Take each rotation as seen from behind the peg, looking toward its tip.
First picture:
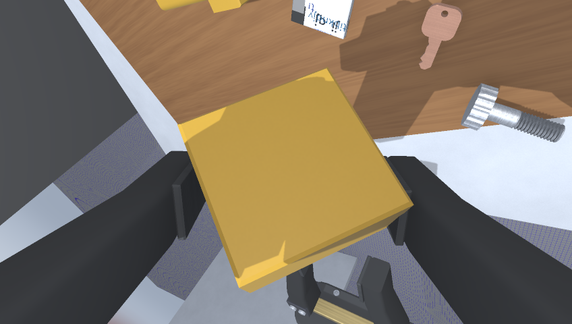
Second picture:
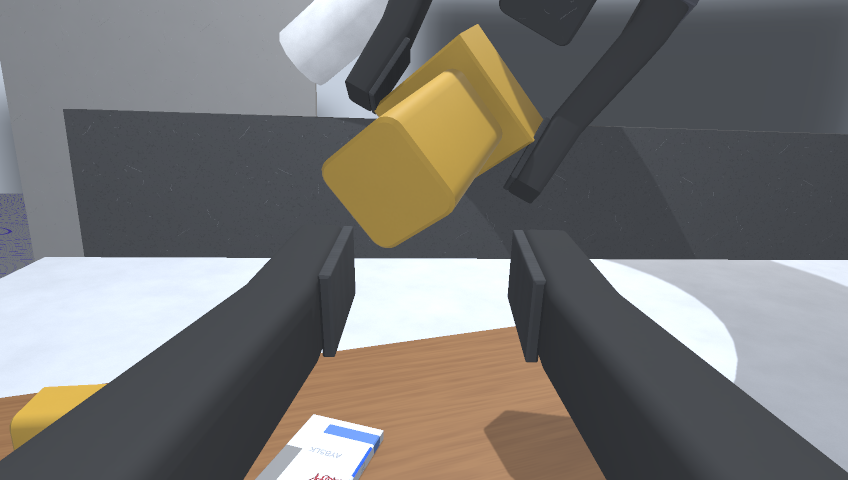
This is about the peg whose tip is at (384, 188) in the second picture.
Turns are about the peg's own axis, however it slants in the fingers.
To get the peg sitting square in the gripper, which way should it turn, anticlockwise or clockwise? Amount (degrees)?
26 deg clockwise

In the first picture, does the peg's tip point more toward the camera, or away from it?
Away

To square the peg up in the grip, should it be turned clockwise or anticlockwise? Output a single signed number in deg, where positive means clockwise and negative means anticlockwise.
26
